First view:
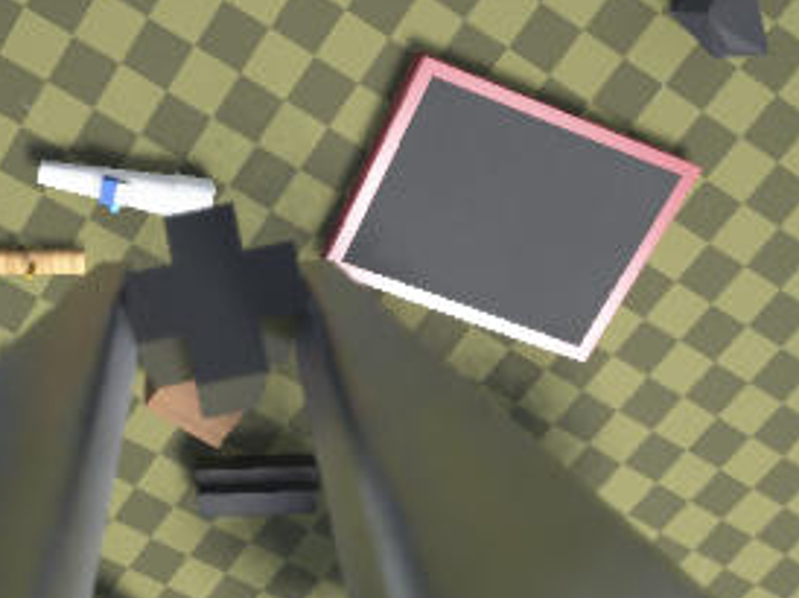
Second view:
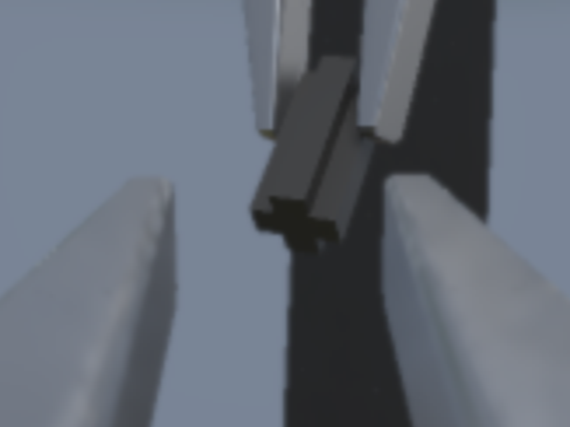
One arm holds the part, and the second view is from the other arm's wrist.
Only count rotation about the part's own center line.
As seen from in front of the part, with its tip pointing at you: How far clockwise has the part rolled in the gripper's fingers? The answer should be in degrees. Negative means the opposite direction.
11

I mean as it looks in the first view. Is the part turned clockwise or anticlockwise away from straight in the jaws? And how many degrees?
anticlockwise, 11 deg
